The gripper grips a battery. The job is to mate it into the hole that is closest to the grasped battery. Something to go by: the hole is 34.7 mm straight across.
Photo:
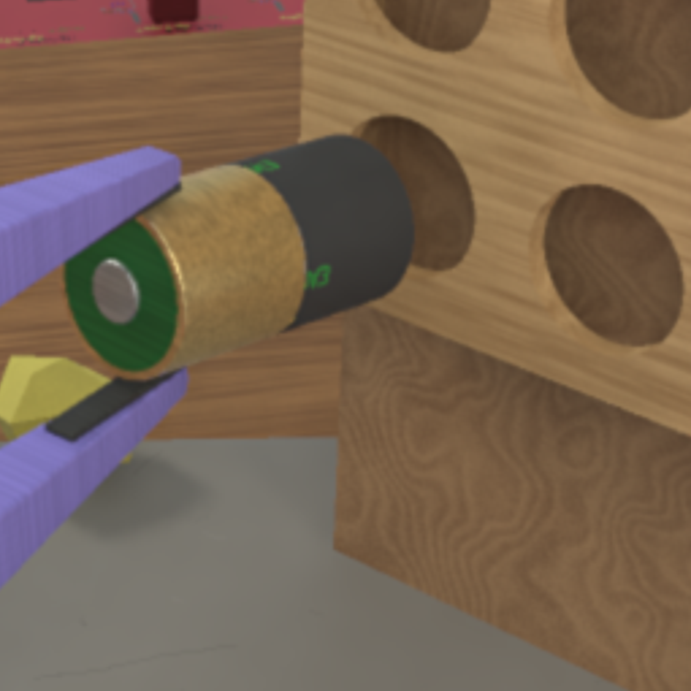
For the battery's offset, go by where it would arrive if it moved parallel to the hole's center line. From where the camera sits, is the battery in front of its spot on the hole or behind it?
in front
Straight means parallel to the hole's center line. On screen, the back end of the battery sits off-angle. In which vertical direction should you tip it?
Down
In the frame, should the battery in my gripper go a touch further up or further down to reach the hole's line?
down
